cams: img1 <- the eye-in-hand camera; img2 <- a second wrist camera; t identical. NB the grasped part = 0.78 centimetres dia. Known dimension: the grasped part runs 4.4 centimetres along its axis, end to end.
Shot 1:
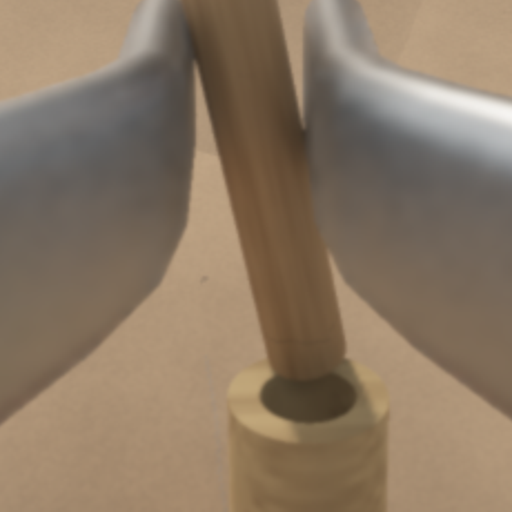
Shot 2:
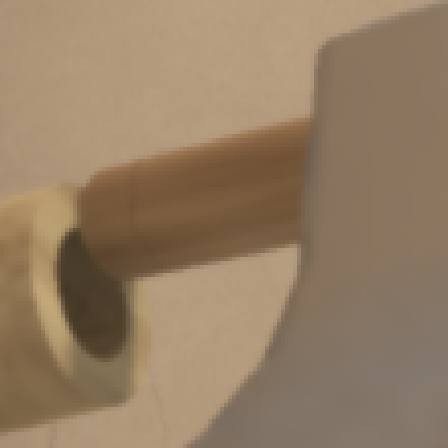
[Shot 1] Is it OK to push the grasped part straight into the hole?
Not yet. Swing the grasped part's tail end 9.4 deg right and 12.4 deg away from the camera, pivoting on its tip. Move the grasped part 5.7 mm toward the camera. Then guide it straight in.
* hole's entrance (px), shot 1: [308, 394]
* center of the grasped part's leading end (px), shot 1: [307, 351]
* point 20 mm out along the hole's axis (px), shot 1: [308, 196]
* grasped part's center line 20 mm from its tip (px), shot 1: [270, 185]
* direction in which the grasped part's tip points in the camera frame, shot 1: [0.19, 0.86, 0.47]
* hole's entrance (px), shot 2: [92, 294]
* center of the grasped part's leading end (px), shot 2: [120, 224]
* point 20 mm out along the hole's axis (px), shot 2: [368, 222]
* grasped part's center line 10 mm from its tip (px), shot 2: [232, 197]
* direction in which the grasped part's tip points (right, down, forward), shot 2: [-0.79, 0.20, 0.58]
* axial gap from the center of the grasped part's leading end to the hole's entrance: 1.2 mm
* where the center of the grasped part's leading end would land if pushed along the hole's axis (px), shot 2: [104, 228]
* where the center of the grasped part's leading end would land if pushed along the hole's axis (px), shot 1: [307, 362]
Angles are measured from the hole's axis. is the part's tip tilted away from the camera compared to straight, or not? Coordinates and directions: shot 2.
yes
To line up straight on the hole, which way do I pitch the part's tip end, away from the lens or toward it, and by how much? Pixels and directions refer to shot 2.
Toward the lens, 15.4°
